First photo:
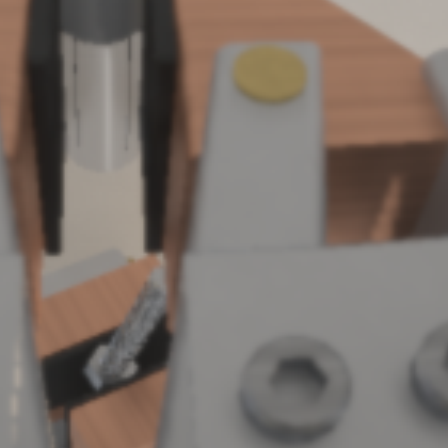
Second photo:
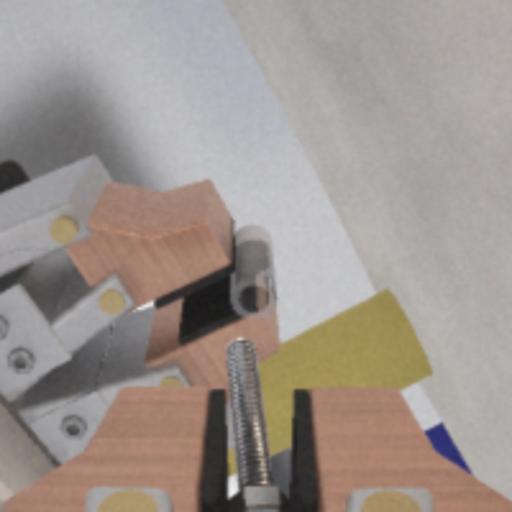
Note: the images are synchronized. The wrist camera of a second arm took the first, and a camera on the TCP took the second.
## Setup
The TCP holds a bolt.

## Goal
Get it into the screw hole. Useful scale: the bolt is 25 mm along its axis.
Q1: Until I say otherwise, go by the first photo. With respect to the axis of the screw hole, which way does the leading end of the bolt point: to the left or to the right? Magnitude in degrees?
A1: Right, 16°
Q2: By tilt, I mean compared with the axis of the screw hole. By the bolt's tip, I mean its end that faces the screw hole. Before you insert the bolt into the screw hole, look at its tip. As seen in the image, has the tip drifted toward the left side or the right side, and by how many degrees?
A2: The right side, 16 degrees
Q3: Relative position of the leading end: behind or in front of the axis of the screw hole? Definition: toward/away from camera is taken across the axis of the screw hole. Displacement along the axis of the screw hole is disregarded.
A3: Behind
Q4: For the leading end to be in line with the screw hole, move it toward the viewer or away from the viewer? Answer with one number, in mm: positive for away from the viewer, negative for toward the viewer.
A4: -2.2
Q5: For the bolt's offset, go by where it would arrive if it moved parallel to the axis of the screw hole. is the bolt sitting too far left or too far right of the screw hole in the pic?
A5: too far right
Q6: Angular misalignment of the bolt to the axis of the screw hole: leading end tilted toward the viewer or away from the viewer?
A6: Away
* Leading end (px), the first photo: (166, 278)
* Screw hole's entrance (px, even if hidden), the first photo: (102, 142)
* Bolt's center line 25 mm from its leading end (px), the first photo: (108, 373)
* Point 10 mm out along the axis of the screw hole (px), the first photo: (103, 202)
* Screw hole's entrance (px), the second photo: (253, 298)
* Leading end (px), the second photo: (240, 348)
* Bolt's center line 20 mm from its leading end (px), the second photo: (255, 482)
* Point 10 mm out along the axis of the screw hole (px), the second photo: (254, 328)
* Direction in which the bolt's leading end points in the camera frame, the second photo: [-0.08, -0.79, 0.60]
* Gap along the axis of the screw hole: 28.2 mm
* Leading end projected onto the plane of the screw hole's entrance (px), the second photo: (241, 256)
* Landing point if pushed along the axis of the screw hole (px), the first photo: (179, 129)
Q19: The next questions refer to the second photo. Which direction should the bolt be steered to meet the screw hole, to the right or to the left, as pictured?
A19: It should be steered to the right.
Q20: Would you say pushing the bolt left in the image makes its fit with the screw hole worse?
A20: Yes
